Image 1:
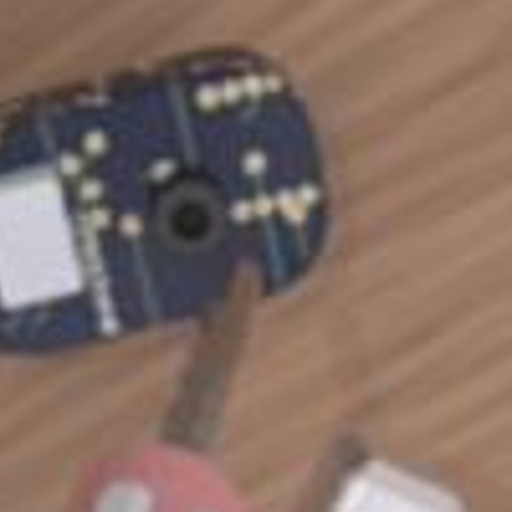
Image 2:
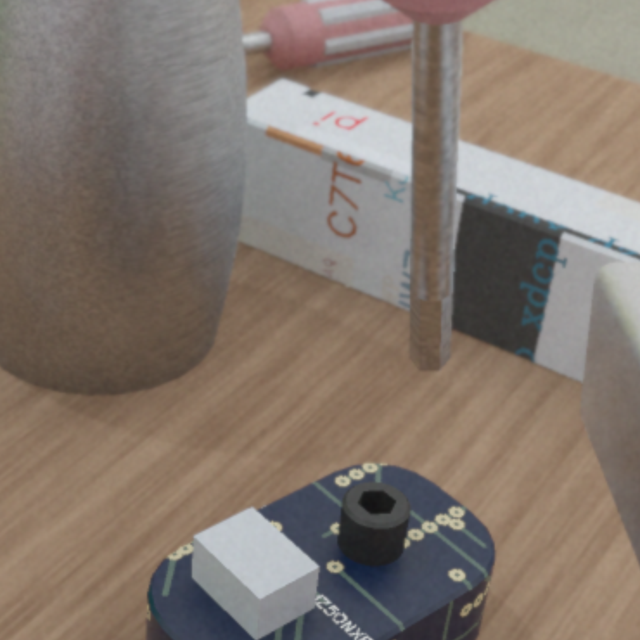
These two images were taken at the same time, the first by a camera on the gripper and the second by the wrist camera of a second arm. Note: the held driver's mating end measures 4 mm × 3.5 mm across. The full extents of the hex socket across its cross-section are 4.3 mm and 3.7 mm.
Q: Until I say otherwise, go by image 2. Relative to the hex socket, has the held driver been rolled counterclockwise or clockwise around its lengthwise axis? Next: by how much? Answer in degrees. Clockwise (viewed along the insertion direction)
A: clockwise, 15°
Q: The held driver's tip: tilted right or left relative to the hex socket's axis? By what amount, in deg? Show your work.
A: Tip at [429, 359]
30 mm back along its center line: [435, 112]
If it were straight, that would be at [476, 78]
The difference has a component of 35.1 px left
At about 11.83 px/mm, that's 35.1 / 11.83 = 3.0 mm
Its back end leans asin(3.0 / 30) = 6° that way, so its tip points right
So: right, 6°
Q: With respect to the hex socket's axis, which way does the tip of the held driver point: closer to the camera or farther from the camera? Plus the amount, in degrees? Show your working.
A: If it were straight, the held driver would be seen about 55° from end-on
It's seen about 43° from end-on
Its back end leans 55 - 43 = 12° closer to the camera, so its tip points farther from the camera
So: farther, 12°
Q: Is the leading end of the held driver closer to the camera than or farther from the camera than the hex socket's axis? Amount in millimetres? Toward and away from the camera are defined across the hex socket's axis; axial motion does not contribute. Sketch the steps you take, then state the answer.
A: Image 2: tip at [429, 359], hex socket at [376, 502]
Image 1: tip at [242, 277], hex socket at [190, 220]
Let g be the gap along the axis, d the offset away from image 2's camera, and s the offset to the right in image 2
s ≈ 3.0 mm
In image 2 it looks 14.7 mm out along the axis: 0.75 g + 0.66 d - 0.01 s = 14.7
In image 1 it looks 5.5 mm out along the axis: 0.26 g - 0.67 d + 0.7 s = 5.5
Solving: g = 18.0 mm, d = 1.9 mm
So: farther, 1.9 mm
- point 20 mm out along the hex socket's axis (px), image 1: [201, 282]
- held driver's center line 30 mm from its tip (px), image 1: [187, 435]
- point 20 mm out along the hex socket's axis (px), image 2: [400, 348]
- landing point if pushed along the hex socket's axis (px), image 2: [407, 495]
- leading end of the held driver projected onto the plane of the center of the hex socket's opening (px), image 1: [228, 222]
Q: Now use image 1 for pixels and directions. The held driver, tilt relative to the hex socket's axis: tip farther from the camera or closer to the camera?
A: closer
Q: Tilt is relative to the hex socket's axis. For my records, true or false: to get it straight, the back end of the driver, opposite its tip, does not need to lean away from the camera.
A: True
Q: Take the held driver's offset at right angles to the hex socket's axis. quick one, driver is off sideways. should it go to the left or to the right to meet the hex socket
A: to the left
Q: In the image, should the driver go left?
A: Yes
